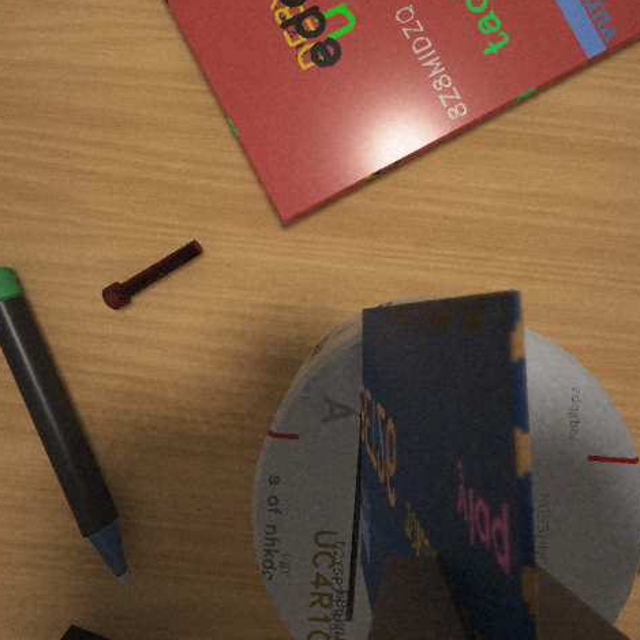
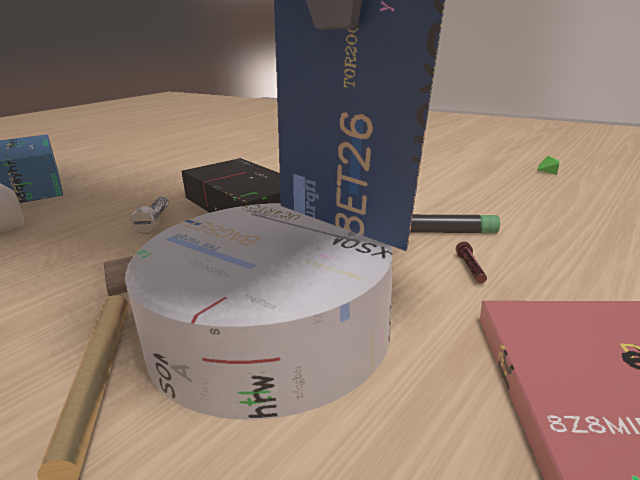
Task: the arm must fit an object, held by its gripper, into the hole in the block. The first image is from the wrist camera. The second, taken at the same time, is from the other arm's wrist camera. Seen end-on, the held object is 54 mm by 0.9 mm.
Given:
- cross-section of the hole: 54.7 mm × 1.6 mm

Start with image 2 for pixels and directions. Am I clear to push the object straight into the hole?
Not yet. Swing the object's rear end 3° left and 10° farther from the camera, pivoting on its tip. Turn it 3° clockwise, as seen from its rear end. Move the object 1.45 cm left and 1.11 cm farther from the camera. Then slide it straight in.
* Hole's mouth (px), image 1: [357, 501]
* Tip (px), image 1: [363, 429]
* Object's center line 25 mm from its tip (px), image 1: [379, 461]
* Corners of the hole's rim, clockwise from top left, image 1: [362, 387], [369, 387], [352, 618], [346, 617]
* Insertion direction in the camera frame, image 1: [0.00, 0.04, 1.00]
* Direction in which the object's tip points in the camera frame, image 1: [-0.11, 0.18, 0.98]
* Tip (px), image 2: [339, 227]
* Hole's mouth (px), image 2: [301, 227]
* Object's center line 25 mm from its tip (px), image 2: [342, 165]
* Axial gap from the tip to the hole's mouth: 0.40 cm
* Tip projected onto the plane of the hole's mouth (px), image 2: [340, 236]
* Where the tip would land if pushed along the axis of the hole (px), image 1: [363, 422]

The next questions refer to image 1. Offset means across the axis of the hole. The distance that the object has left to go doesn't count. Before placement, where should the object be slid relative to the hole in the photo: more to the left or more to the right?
It should be slid more to the left.
